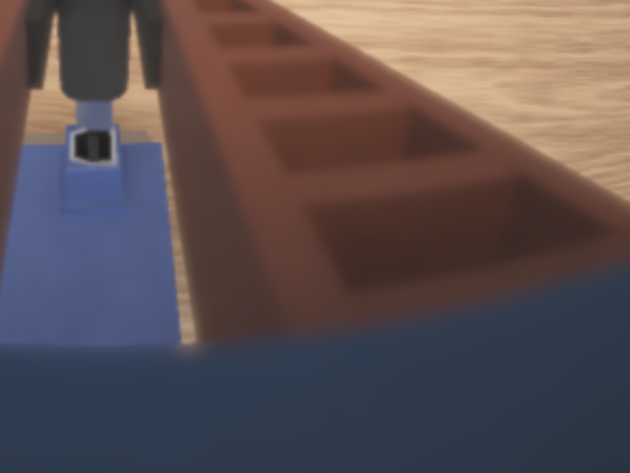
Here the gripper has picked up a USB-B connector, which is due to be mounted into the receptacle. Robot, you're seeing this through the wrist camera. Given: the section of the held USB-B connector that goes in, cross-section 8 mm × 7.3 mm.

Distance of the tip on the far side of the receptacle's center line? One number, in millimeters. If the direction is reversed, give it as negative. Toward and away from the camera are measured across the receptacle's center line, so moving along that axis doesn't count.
1
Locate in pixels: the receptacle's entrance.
(93,145)
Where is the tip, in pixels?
(94,116)
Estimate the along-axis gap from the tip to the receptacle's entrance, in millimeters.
9 mm
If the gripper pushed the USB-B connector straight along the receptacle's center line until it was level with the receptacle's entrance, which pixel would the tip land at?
(94,142)
